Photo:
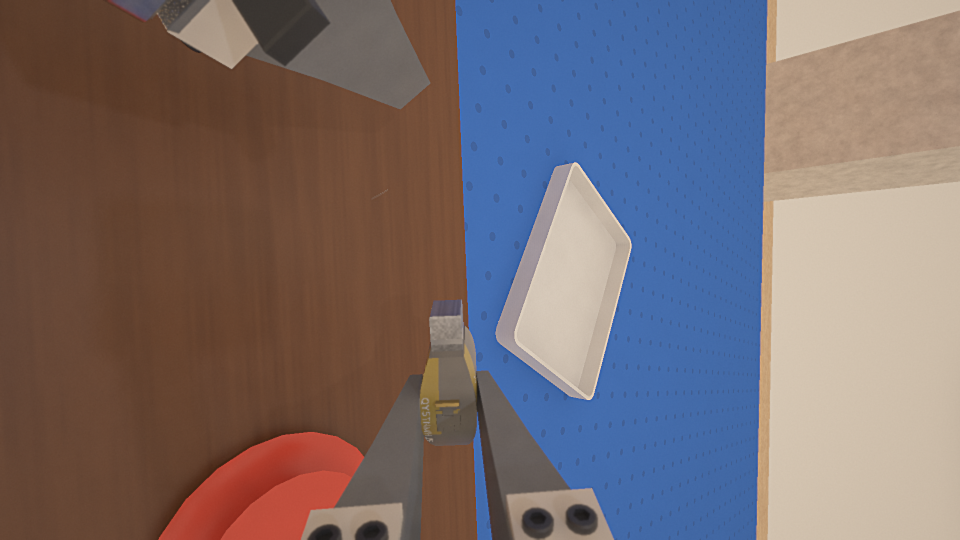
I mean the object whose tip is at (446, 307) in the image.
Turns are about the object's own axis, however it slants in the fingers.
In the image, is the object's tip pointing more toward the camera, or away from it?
toward
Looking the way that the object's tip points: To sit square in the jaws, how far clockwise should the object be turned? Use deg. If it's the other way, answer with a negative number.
4
